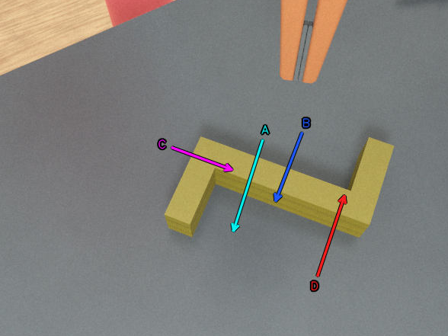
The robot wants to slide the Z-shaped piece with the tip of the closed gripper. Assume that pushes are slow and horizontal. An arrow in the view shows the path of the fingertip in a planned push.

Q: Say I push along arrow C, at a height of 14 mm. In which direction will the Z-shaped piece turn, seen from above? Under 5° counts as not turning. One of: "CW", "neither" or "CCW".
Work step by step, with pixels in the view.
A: The push goes from (172, 147) to (231, 169).
In the view, it goes mostly right.
The center of mass is at (280, 187).
The push's line passes through the center of mass.
Pushing right, through the center of mass, slides it with almost no turn.
Answer: neither
